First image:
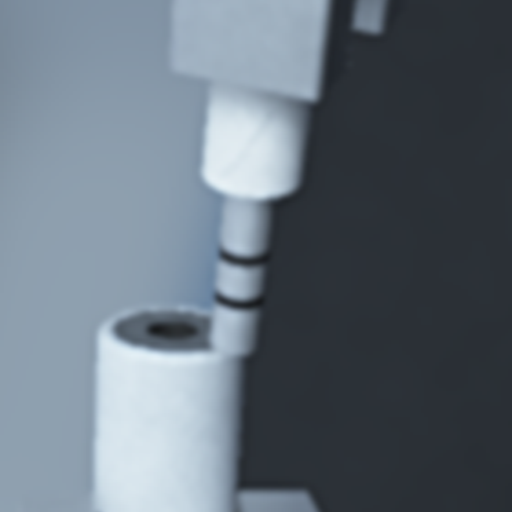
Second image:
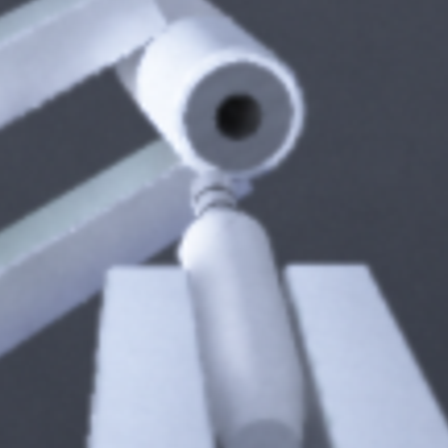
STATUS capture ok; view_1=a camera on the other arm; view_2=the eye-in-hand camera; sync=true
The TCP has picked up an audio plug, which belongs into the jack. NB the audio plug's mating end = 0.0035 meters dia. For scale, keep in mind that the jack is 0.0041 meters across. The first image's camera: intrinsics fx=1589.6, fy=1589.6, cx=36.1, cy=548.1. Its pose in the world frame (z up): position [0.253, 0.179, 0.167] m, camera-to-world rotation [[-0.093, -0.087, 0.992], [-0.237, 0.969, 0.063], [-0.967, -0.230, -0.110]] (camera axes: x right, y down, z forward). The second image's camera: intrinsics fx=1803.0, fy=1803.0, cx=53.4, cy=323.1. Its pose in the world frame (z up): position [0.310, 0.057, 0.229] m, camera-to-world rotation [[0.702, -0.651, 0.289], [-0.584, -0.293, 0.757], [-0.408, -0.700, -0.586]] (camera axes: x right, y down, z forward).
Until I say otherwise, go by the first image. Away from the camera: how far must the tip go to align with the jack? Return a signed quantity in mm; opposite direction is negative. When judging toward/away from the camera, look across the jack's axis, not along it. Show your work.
The first image: tip at (233, 348), jack at (172, 330)
The second image: tip at (211, 186), jack at (238, 116)
Let g be the gap along the axis, d the offset away from the first image's camera, and s the offset to the right in the first image
s ≈ 4.7 mm
In the first image it looks -1.2 mm out along the axis: 0.94 g + 0.35 d - 0.01 s = -1.2
In the second image it looks -5.7 mm across the axis (right is positive): 0.92 d - 0.39 s = -5.7
Solving: g = 0.3 mm, d = -4.2 mm
Answer: 4.2
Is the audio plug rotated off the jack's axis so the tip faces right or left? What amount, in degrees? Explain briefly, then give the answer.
Tip at (233, 348)
10 mm back along its center line: (246, 227)
If it were straight, that would be at (241, 218)
The difference has a component of 5.0 px right
At about 14.06 px/mm, that's 5.0 / 14.06 = 0.4 mm
Its back end leans asin(0.4 / 10) = 2° that way, so its tip points left
Answer: 2° left
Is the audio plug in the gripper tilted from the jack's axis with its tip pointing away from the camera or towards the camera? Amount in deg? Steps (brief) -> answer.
Tip at (233, 348)
10 mm back along its center line: (246, 227)
If it were straight, that would be at (241, 218)
The difference has a component of 6.9 px towards the camera
At about 4.07 px/mm, that's 6.9 / 4.07 = 1.7 mm
Its back end leans asin(1.7 / 10) = 10° that way, so its tip points away from the camera
Answer: 10° away
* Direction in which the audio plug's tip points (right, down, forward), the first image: [-0.02, 0.79, 0.62]
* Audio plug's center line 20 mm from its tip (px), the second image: (231, 284)
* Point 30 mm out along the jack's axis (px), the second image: (340, 219)
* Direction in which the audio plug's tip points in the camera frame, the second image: [0.01, -0.43, 0.90]
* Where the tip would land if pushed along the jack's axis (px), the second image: (211, 185)
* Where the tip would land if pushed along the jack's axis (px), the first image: (232, 353)
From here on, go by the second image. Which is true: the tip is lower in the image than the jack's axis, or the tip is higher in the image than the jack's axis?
Lower
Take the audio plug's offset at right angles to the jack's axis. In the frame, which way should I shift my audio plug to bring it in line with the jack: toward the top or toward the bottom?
top
